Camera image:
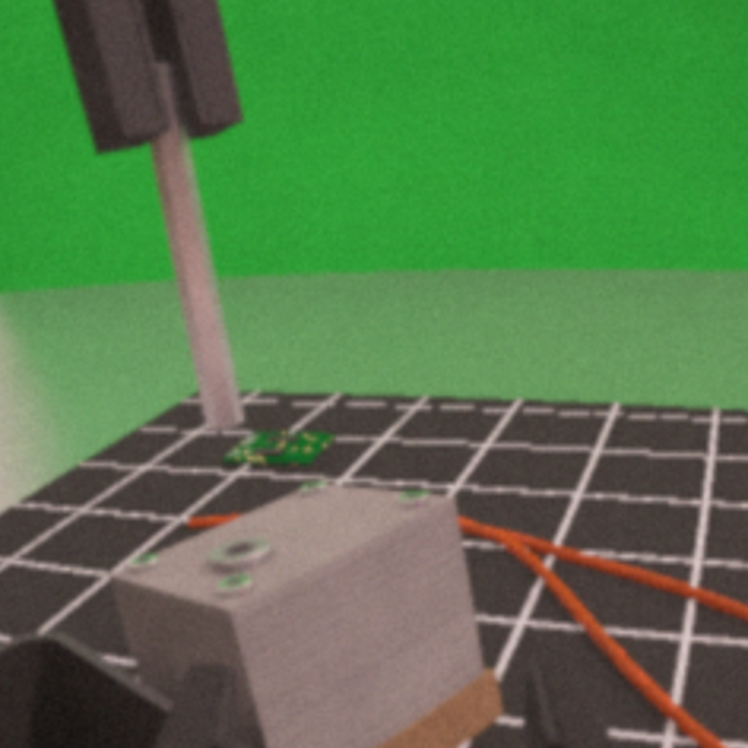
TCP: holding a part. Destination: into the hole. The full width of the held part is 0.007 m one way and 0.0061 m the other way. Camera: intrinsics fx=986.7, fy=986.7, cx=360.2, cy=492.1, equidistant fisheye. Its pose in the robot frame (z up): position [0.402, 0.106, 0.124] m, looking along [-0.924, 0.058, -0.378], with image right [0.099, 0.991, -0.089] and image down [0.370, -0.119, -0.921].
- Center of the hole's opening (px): [238, 549]
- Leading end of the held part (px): [226, 425]
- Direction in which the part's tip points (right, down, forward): [0.17, 0.94, 0.30]
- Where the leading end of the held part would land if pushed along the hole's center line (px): [251, 532]
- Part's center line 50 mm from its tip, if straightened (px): [167, 159]
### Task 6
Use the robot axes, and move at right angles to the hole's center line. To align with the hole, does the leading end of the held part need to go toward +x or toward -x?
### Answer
+x
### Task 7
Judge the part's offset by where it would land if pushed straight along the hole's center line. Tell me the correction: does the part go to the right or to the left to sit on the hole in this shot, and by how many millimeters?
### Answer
To the left, 3.0 millimeters
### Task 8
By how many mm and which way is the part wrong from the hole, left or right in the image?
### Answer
3.0 mm right
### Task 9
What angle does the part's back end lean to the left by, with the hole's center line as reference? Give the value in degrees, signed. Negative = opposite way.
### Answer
-1
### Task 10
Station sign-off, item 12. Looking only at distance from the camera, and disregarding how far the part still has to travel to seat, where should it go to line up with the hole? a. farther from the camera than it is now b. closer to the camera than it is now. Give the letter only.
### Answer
b
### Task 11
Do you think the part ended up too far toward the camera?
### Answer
No
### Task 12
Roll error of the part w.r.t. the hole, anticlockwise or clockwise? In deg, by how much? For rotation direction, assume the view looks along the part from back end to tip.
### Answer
Unclear from this view: probably between 22 degrees clockwise and 18 degrees anticlockwise. I'd look again from closer, or from another side.
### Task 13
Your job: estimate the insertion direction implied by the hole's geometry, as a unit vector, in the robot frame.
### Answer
[0.12, 0.10, -0.99]
